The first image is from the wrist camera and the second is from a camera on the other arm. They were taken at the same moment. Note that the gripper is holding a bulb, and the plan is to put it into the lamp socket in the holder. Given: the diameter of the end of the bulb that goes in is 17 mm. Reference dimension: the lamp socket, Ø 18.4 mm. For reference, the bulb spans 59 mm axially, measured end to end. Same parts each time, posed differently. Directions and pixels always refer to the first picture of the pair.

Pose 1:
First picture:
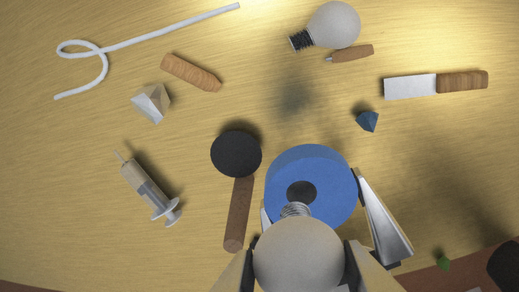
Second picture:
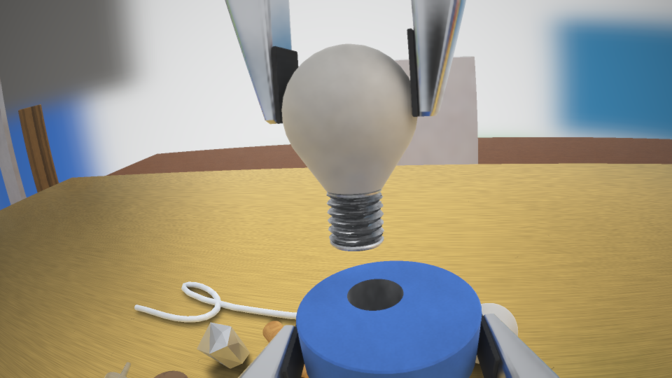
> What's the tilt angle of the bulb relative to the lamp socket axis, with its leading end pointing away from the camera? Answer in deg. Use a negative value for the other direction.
7
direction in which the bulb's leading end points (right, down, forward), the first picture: [0.07, -0.30, 0.95]

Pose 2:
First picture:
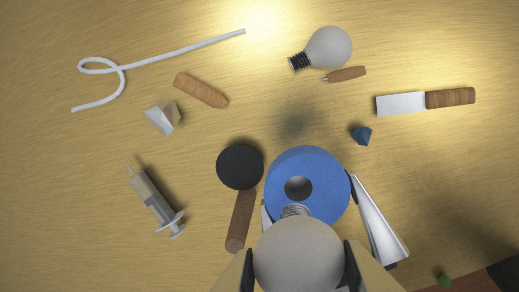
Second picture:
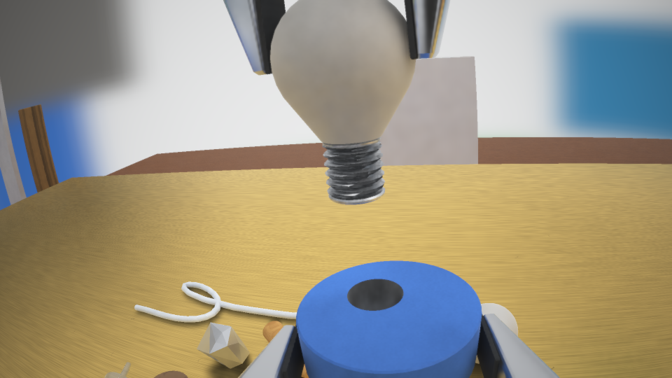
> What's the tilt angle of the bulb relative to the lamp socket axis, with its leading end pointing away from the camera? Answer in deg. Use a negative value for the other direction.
0
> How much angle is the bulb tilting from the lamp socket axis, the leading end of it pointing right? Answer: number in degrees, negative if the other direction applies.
0
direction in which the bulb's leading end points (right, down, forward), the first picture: [0.07, -0.27, 0.96]

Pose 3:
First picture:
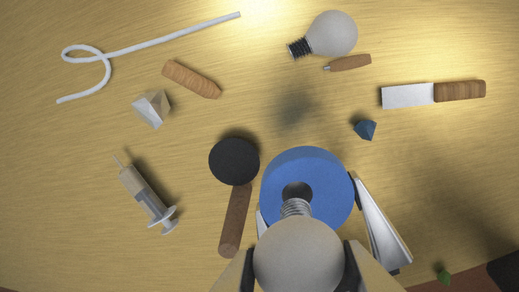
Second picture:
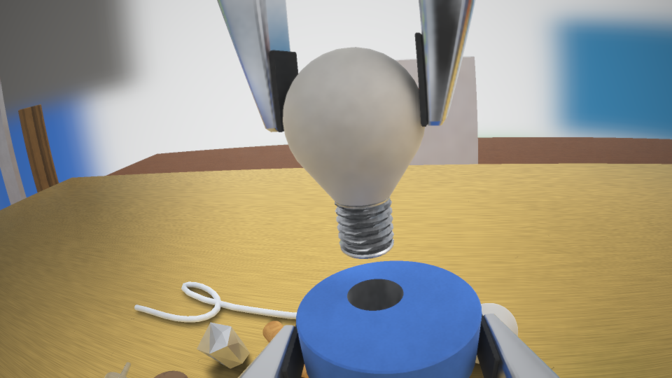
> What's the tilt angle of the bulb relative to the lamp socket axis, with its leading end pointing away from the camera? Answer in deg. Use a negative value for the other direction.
-1
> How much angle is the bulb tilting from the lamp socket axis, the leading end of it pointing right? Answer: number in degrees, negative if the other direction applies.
0
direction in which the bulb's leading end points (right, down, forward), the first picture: [0.07, -0.36, 0.93]
